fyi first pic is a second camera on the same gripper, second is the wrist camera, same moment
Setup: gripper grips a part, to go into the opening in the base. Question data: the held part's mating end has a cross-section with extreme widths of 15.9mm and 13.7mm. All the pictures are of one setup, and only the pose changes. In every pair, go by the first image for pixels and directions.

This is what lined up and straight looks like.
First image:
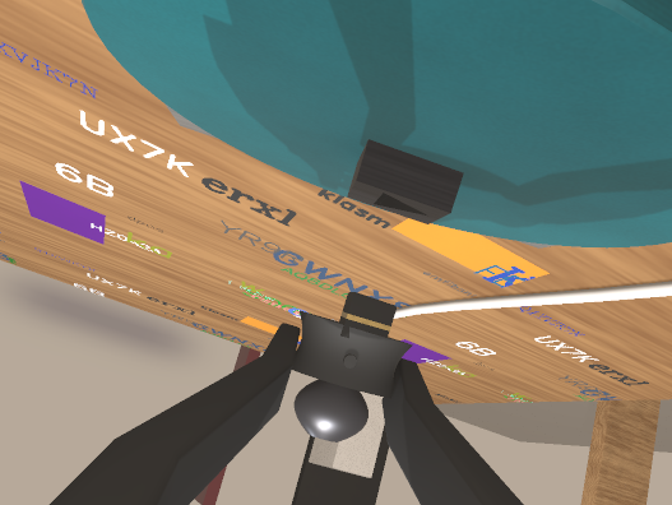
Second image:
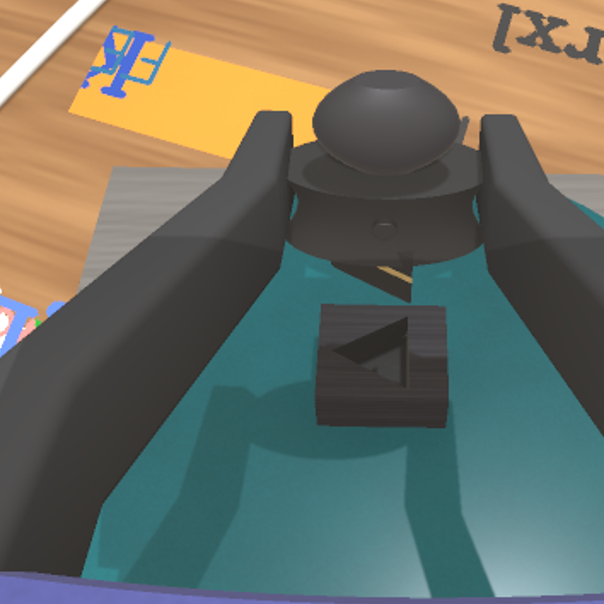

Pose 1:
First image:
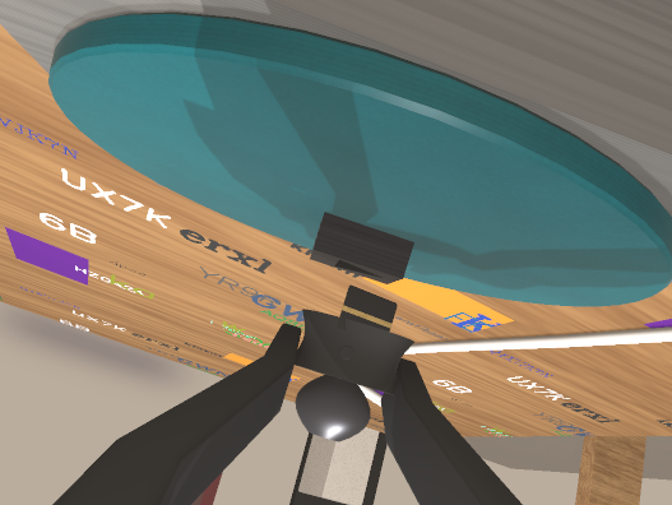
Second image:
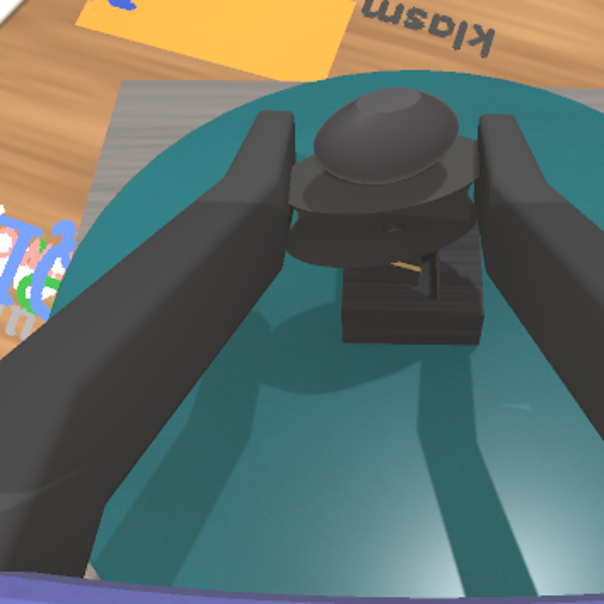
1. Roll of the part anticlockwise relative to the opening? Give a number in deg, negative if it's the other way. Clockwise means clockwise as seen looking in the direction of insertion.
14
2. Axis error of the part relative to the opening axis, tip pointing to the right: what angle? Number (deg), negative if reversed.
0
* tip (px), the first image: [367, 294]
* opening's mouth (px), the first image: [353, 268]
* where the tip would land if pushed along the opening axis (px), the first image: [373, 273]

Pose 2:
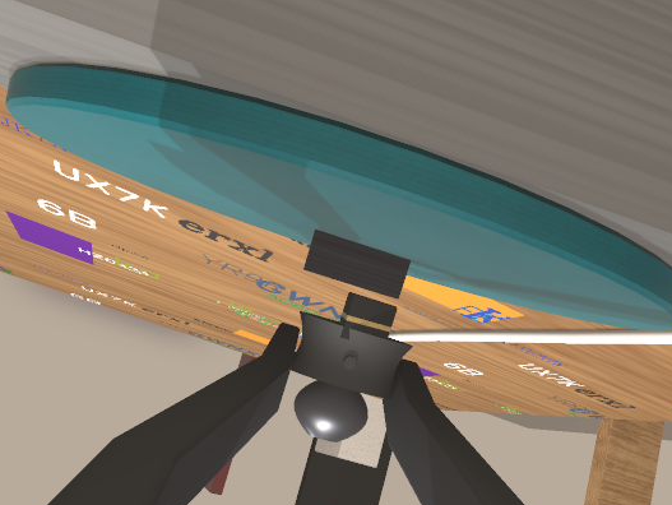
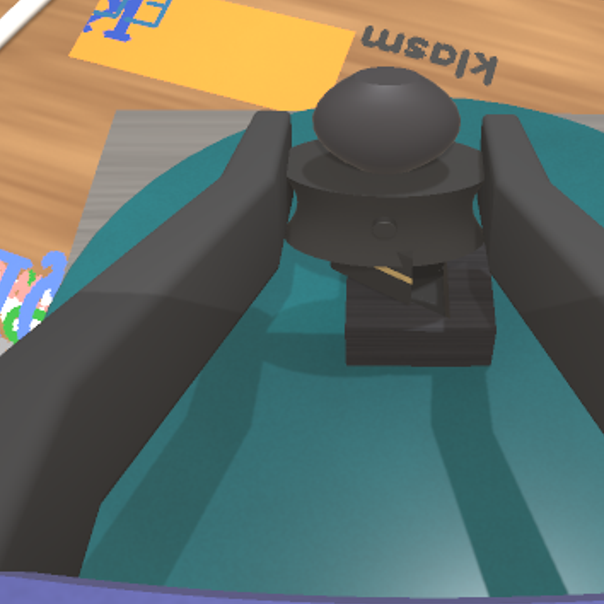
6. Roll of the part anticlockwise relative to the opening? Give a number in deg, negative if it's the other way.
-1
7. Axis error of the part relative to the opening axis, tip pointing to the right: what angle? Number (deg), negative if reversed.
0
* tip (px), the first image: [367, 297]
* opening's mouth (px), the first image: [347, 283]
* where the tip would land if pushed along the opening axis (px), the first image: [369, 290]

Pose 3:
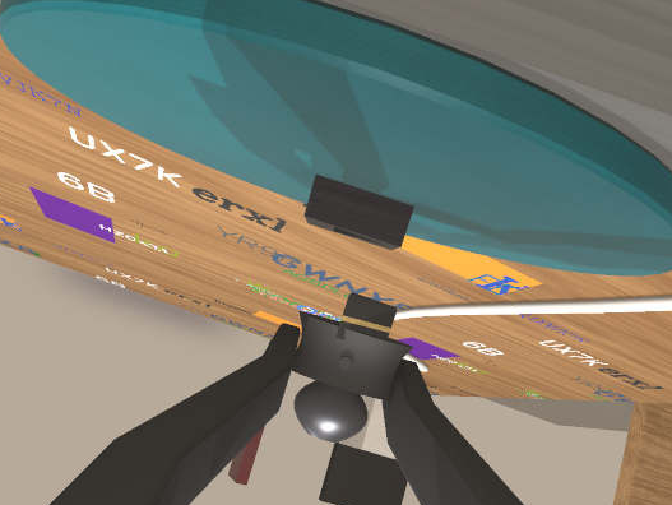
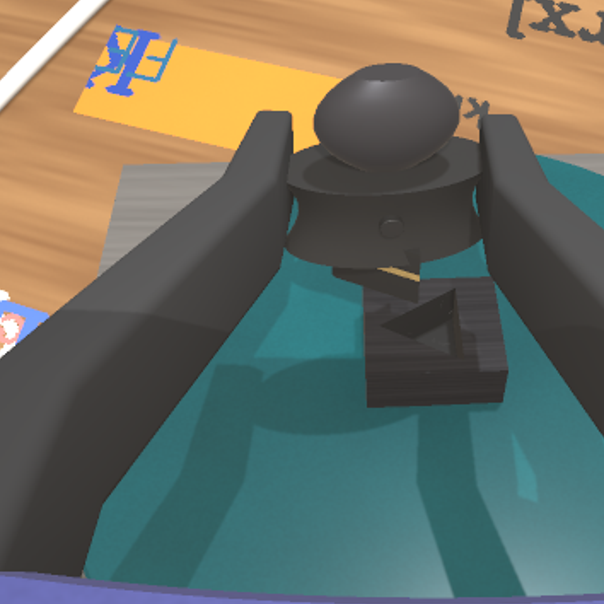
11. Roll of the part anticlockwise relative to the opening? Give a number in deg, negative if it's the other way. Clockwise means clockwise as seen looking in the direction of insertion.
5
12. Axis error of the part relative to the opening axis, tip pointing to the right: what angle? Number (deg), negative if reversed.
0
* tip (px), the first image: [366, 297]
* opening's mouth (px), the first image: [351, 234]
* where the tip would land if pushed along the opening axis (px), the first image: [383, 244]

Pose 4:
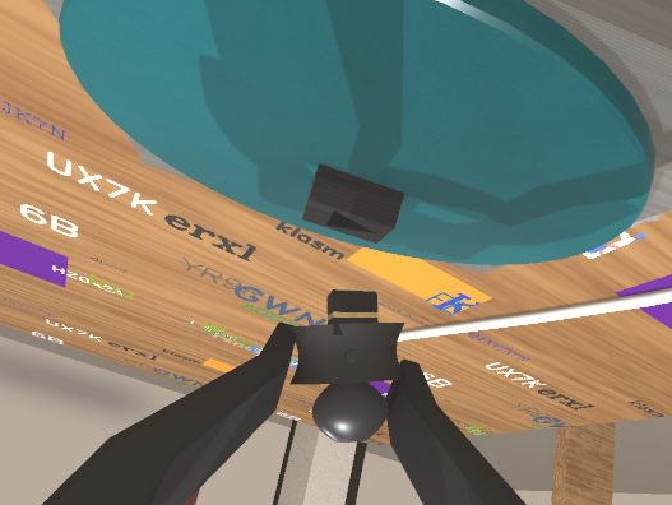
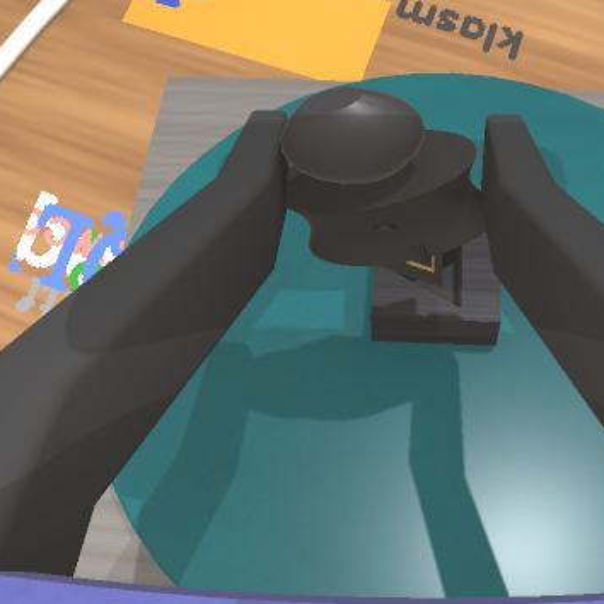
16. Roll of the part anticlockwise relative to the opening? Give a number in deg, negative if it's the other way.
2
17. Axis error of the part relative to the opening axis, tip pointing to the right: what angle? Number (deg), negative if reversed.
-18
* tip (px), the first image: [345, 292]
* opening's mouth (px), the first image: [345, 223]
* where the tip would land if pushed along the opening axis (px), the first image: [365, 219]

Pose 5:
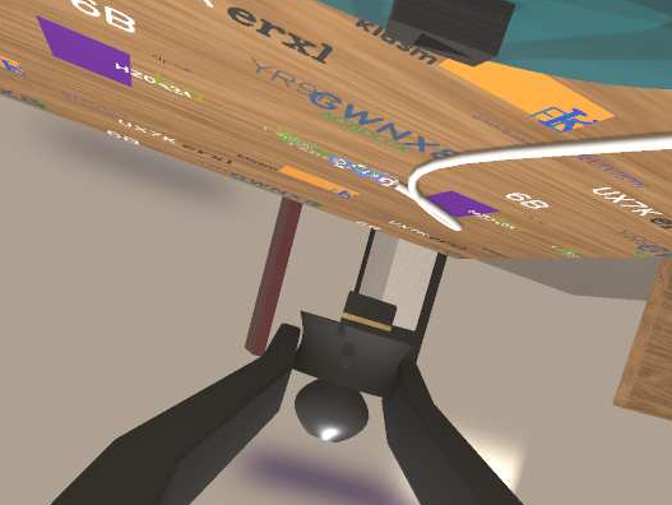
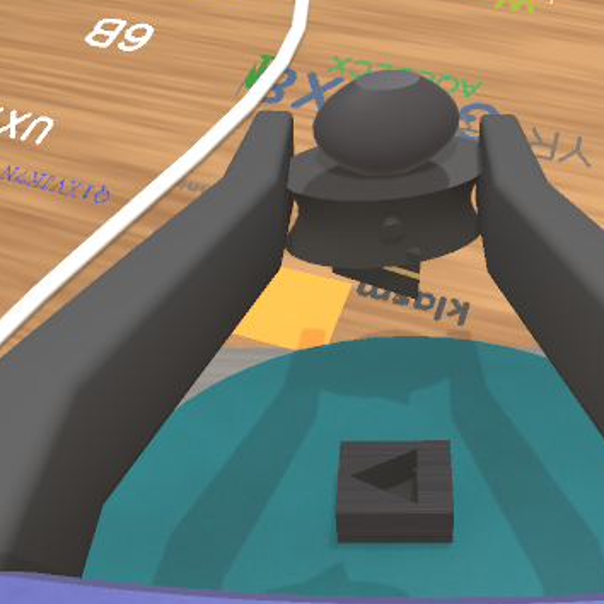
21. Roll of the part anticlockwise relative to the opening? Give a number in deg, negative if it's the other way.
9
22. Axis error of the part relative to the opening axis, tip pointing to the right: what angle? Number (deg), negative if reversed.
0
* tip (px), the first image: [366, 296]
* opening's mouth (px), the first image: [436, 45]
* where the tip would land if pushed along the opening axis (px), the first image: [449, 41]
